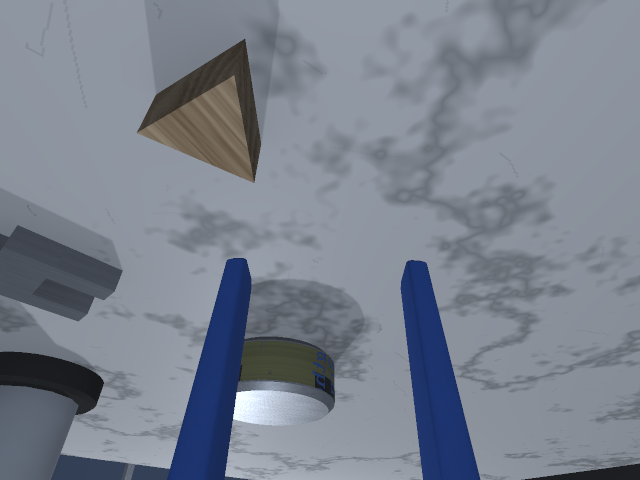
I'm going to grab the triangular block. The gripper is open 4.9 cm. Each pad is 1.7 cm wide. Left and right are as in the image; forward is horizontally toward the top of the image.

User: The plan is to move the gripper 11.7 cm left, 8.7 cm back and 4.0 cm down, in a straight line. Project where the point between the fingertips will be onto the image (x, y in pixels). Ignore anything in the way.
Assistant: [112, 298]

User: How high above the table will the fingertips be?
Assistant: 0.4 cm

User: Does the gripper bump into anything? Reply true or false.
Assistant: true

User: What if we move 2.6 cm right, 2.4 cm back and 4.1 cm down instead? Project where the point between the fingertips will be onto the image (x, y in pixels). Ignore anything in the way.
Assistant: [387, 224]
